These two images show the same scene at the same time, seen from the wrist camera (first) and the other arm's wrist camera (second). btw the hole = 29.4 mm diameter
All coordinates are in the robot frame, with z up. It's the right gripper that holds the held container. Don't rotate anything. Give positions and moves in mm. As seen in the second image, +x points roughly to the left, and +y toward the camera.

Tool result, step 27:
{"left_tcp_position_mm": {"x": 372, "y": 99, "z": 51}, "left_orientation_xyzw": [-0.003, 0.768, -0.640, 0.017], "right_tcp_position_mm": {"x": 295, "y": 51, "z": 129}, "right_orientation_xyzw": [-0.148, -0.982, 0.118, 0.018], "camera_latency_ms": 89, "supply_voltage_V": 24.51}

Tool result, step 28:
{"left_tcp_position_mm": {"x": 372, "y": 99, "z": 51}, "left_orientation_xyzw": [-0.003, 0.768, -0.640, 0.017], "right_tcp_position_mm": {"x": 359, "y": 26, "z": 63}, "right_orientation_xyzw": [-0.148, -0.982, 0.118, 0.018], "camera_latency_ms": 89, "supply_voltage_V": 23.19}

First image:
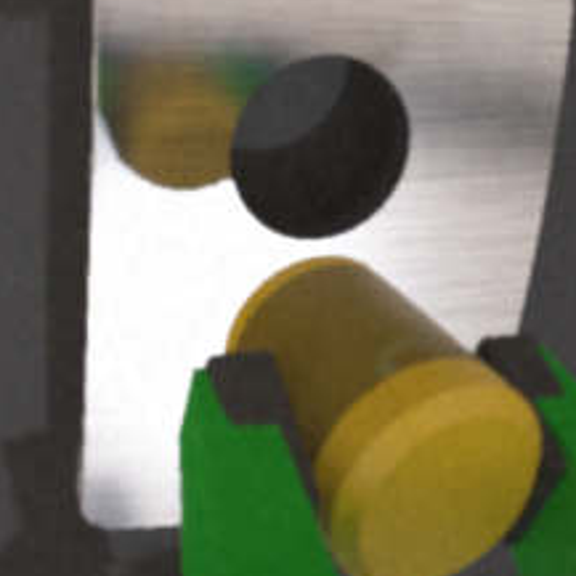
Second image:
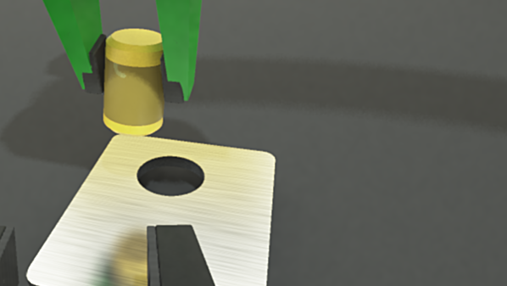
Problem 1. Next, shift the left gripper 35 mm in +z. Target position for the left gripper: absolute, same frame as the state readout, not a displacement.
{"x": 372, "y": 99, "z": 86}

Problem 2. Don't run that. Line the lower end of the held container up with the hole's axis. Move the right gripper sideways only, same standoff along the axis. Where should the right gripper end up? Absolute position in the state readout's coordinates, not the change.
{"x": 344, "y": 17, "z": 63}

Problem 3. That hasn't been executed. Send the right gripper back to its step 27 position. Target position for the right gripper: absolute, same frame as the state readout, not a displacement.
{"x": 295, "y": 51, "z": 129}
